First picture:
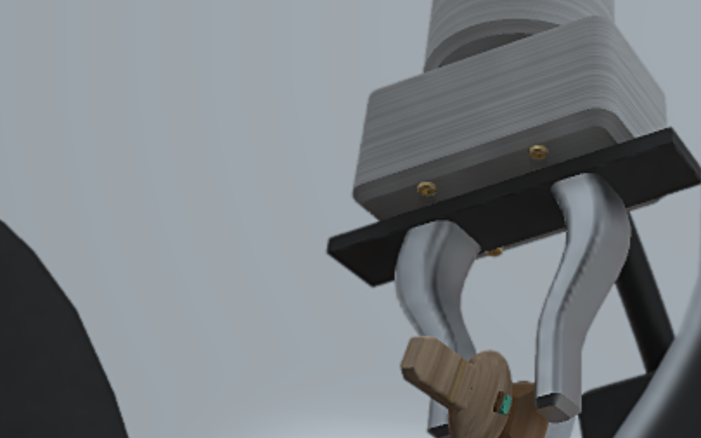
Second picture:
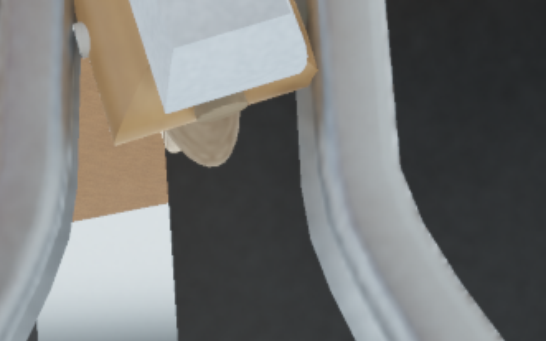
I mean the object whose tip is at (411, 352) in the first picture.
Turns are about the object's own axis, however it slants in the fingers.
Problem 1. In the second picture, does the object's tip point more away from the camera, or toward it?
away
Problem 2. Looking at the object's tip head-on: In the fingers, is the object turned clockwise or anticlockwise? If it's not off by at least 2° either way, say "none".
clockwise
